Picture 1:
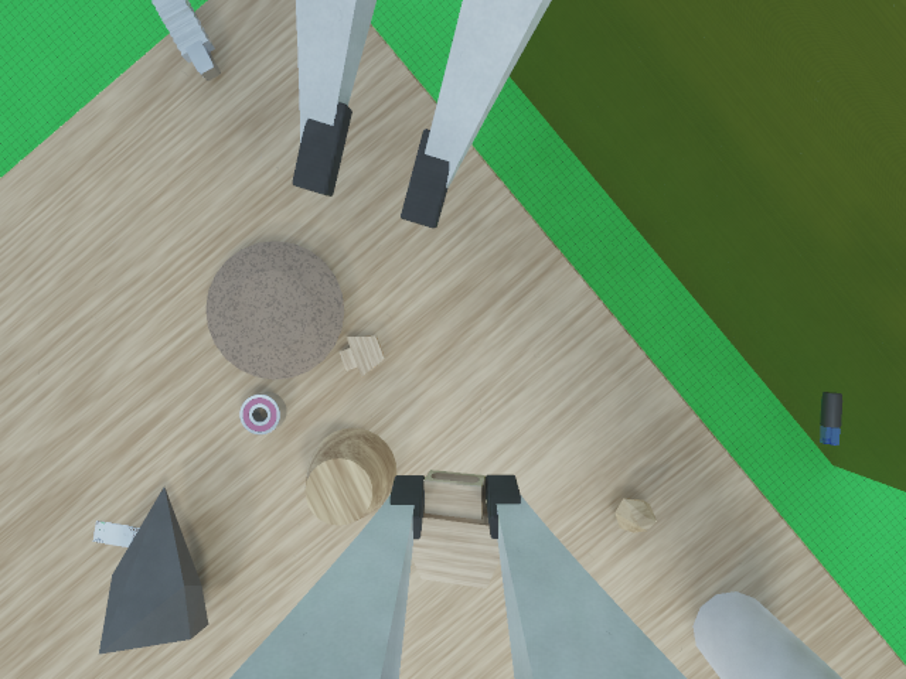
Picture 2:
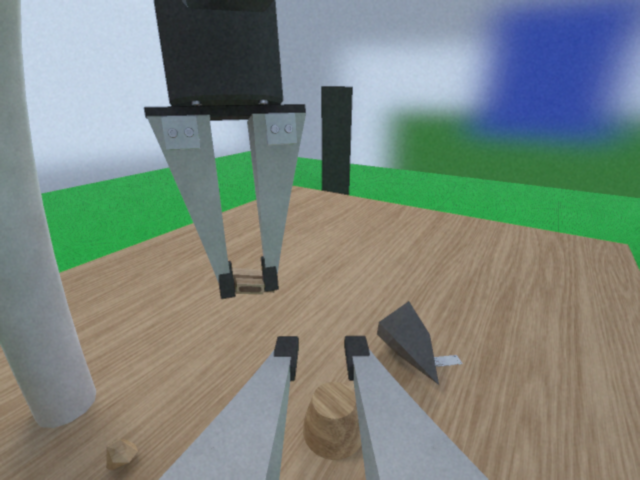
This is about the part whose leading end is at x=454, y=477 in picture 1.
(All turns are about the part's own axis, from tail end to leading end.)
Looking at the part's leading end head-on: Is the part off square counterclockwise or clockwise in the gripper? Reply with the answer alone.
Clockwise
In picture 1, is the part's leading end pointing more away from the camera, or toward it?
Toward
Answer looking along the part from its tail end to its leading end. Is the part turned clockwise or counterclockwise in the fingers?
Counterclockwise
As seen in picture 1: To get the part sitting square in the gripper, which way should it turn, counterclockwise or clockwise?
Counterclockwise
